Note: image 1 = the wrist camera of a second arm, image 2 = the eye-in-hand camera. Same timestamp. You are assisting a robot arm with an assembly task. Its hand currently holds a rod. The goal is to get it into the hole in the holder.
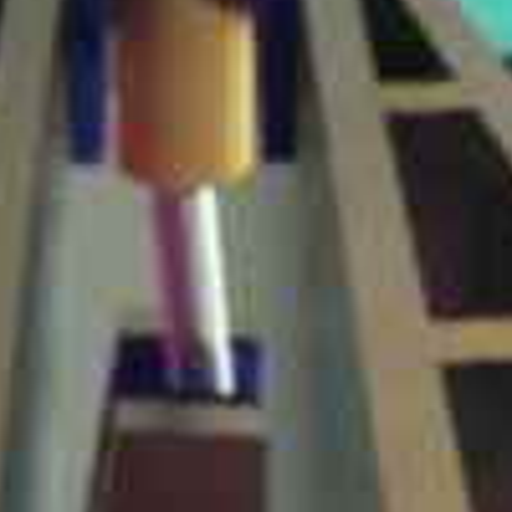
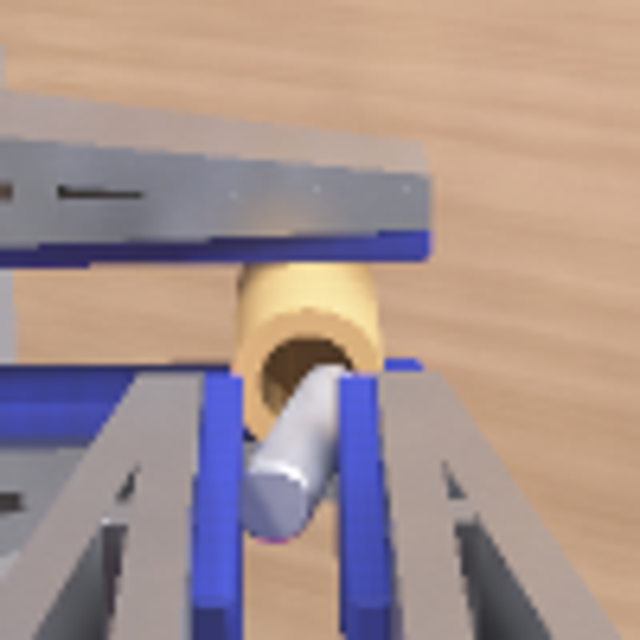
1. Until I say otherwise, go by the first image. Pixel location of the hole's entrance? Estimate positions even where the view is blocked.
(183, 159)
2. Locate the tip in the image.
(178, 182)
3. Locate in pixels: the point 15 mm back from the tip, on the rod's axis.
(196, 353)
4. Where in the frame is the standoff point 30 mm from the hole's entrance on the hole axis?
(188, 474)
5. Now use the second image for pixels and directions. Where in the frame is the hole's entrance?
(308, 382)
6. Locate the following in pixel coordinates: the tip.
(332, 399)
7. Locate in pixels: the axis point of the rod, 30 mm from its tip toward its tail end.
(273, 502)
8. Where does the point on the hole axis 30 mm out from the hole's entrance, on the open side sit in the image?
(312, 521)
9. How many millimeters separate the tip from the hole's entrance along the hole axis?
2.9 mm
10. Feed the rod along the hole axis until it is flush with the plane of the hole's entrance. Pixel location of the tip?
(331, 387)
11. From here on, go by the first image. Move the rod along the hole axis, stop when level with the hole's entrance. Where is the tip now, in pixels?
(178, 150)
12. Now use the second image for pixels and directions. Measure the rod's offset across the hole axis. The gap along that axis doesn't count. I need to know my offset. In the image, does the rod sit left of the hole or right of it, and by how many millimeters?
Right of it, 1.6 mm
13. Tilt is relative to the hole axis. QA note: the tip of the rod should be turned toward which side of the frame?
Left
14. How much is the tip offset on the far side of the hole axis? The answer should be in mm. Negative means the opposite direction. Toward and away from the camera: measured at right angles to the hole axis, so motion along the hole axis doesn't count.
0.5
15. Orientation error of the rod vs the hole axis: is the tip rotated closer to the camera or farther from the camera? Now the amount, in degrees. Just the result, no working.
farther, 5 degrees
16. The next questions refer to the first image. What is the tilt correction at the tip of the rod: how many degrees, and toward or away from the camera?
8° toward the camera
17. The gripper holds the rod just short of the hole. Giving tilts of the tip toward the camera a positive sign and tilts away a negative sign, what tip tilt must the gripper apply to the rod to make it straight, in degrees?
+8°
